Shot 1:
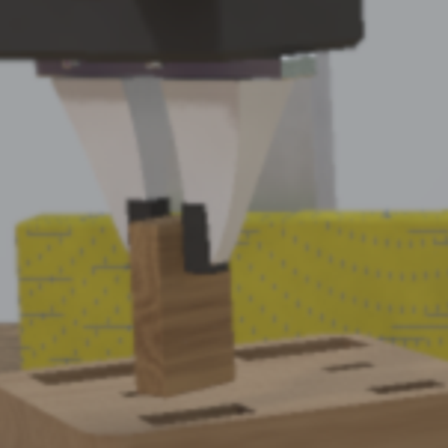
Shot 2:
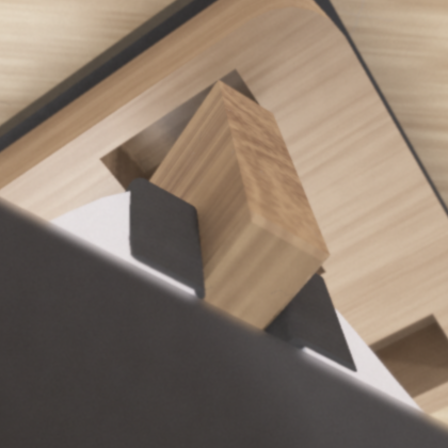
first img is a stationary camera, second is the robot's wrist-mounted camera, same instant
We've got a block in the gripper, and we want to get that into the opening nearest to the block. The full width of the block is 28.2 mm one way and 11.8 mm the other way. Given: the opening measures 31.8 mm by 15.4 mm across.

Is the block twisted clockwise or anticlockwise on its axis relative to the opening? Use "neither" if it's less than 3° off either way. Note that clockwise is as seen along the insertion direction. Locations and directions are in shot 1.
Anticlockwise
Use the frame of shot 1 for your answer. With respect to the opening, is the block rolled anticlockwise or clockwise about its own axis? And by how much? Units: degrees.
Anticlockwise, 23°
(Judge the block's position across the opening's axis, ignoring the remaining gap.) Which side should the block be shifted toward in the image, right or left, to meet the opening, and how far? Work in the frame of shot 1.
Right, 2.5 mm
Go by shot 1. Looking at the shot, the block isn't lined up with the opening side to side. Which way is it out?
Left
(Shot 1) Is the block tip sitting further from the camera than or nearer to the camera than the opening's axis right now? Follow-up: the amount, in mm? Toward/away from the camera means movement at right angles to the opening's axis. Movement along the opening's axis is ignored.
Nearer, 0.4 mm
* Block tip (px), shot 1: [186, 388]
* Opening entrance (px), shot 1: [196, 414]
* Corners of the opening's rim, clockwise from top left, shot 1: [134, 416], [237, 403], [258, 412], [154, 426]
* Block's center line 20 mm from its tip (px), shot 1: [183, 317]
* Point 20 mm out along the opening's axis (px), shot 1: [193, 343]
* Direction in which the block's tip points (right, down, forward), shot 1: [0.05, 1.00, 0.03]
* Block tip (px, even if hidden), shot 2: [201, 157]
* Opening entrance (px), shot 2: [187, 145]
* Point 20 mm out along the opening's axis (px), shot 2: [191, 192]
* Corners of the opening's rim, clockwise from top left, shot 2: [99, 158], [235, 68], [277, 131], [144, 214]
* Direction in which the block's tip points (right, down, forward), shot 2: [-0.01, -0.49, 0.87]
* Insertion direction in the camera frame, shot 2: [-0.01, -0.49, 0.87]
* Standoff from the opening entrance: 7.6 mm
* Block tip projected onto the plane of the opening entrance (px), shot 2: [199, 140]
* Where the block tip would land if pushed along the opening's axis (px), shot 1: [187, 415]
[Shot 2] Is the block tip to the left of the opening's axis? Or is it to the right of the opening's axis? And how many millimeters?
Right, 2.4 mm
